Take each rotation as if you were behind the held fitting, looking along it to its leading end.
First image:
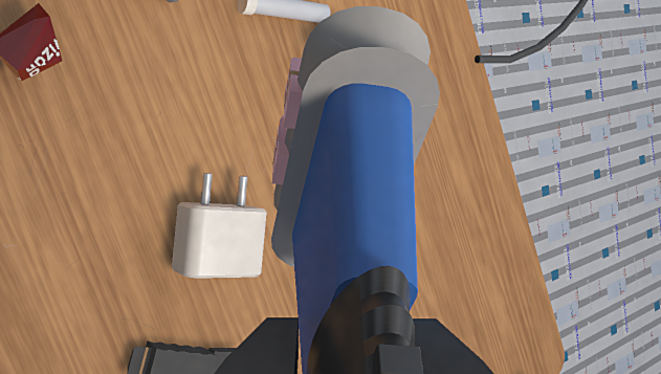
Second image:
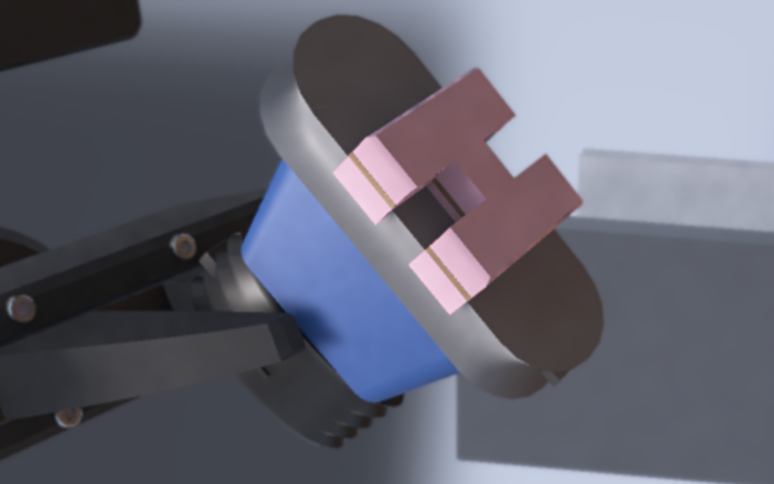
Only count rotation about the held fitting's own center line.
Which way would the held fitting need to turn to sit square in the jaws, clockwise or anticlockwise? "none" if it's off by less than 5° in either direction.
Anticlockwise
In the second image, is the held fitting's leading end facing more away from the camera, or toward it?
Toward
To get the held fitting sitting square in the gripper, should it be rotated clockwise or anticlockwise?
Anticlockwise
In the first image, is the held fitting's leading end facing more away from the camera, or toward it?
Away
